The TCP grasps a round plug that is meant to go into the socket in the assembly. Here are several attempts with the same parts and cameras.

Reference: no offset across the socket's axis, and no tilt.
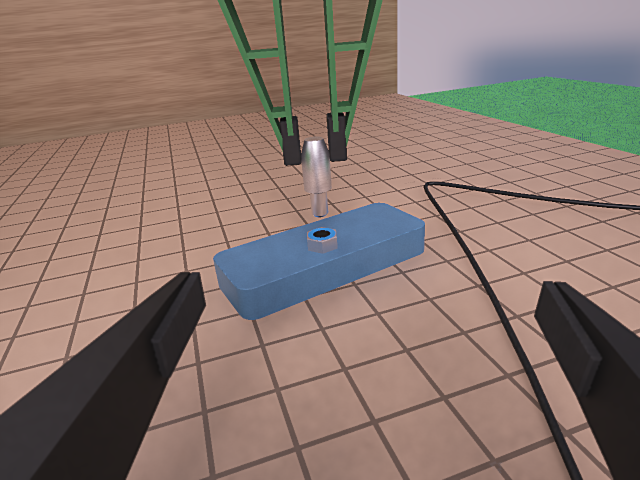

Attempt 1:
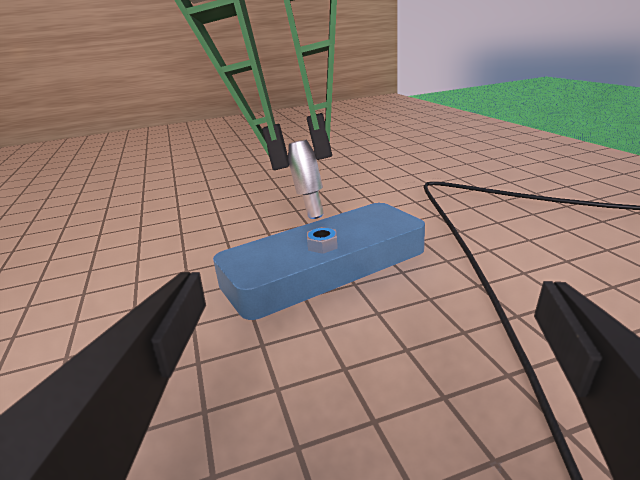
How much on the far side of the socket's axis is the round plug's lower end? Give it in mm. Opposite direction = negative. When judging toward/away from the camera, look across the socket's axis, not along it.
+0.4
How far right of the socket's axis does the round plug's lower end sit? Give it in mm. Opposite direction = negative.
-1.9

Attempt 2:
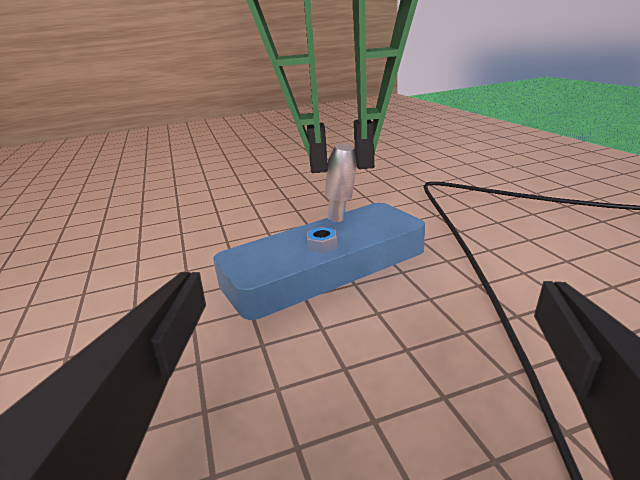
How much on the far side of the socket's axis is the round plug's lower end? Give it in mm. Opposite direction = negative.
-1.0
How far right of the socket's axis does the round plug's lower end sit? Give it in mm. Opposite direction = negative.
+7.3

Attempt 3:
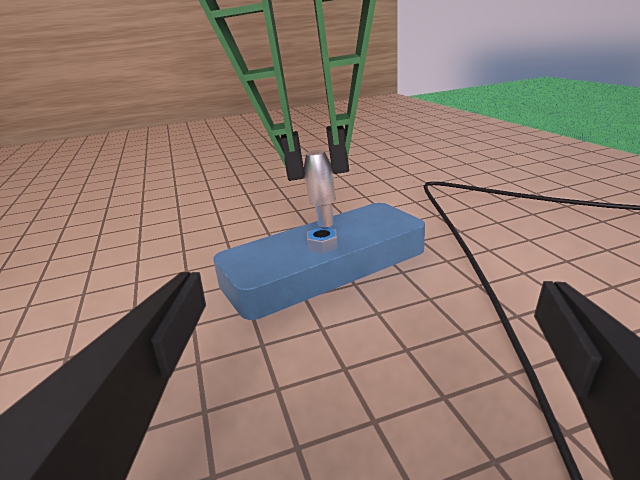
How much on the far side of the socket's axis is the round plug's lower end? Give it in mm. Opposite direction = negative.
+0.3
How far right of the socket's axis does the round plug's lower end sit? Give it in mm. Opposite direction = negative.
+2.7

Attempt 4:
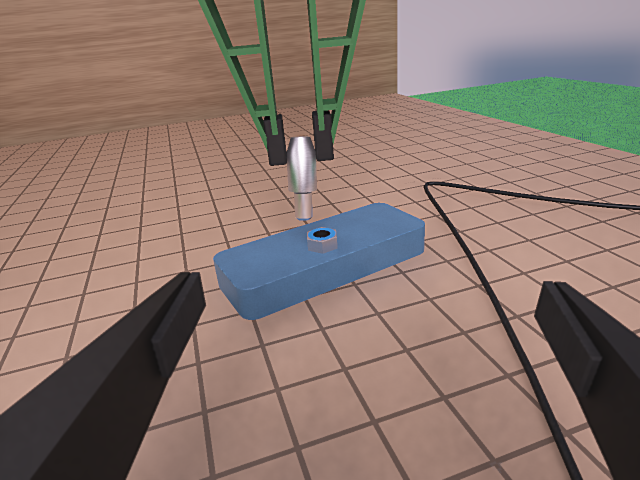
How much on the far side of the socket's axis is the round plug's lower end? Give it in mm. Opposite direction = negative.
-9.8
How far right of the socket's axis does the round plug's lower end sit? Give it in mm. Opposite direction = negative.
-8.0

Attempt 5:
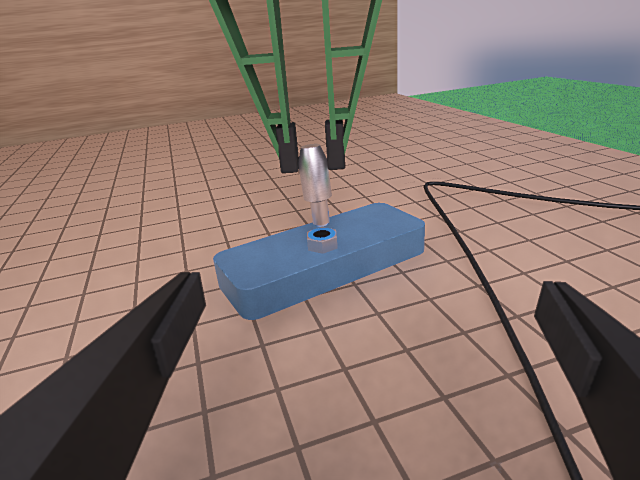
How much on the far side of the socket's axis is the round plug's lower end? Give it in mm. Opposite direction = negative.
-8.3
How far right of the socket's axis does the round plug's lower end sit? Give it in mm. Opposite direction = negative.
+0.4
